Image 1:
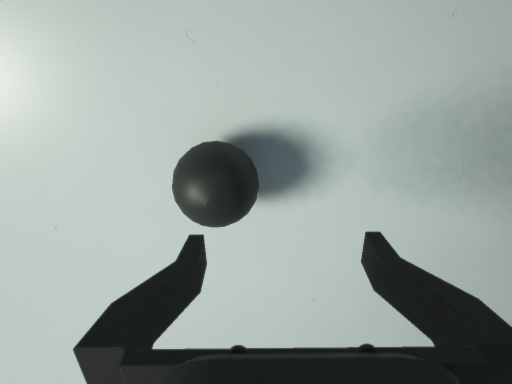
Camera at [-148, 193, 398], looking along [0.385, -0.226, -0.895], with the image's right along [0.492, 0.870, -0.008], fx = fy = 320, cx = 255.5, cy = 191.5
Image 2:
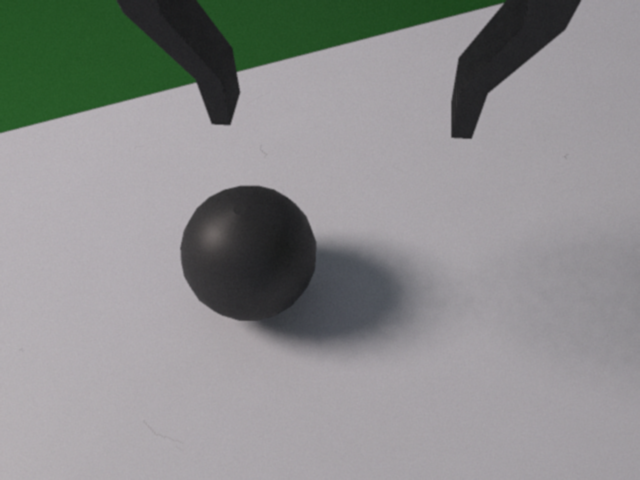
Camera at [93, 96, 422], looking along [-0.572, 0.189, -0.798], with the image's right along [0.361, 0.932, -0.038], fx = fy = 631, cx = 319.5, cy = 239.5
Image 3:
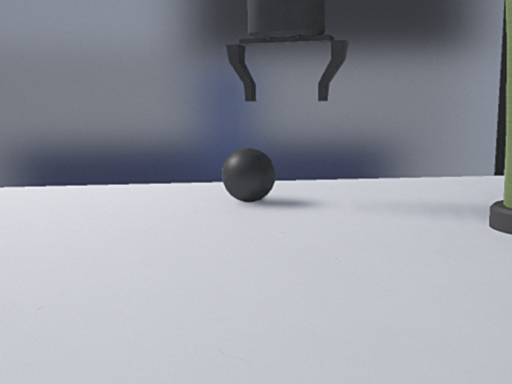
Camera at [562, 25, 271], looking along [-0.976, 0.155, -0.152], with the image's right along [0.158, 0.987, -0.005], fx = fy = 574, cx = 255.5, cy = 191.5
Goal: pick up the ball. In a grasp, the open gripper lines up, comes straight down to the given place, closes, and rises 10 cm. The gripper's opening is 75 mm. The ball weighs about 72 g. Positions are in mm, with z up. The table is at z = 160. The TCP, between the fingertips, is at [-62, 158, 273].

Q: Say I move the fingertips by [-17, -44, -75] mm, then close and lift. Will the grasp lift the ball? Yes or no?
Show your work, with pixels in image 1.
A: Open fingertips: [154, 192] and [262, 190]
Their height above the table: 38 mm
Way in: clear.
The fingers overlap it by 23 mm from their tips.
Width at the pads: 58 mm
Once gripped, the pads press on it about 10° from head-on.
Weight: about 72 g
Center of mass: [216, 184], 2 mm horizontally from the middle of where it's gripped
The pads can hold that.
Answer: Yes

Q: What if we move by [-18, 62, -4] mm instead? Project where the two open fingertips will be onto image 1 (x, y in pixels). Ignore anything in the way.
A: [304, 155] and [484, 151]

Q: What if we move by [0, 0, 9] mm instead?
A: [202, 261] and [368, 259]

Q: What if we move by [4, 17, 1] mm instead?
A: [239, 242] and [400, 240]

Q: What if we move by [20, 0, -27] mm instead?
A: [231, 245] and [361, 244]

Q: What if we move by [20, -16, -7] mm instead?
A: [203, 279] and [344, 278]

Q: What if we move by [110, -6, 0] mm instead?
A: [295, 380] and [418, 379]

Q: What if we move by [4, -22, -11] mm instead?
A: [178, 259] and [319, 257]

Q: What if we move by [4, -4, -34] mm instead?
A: [211, 221] and [341, 219]
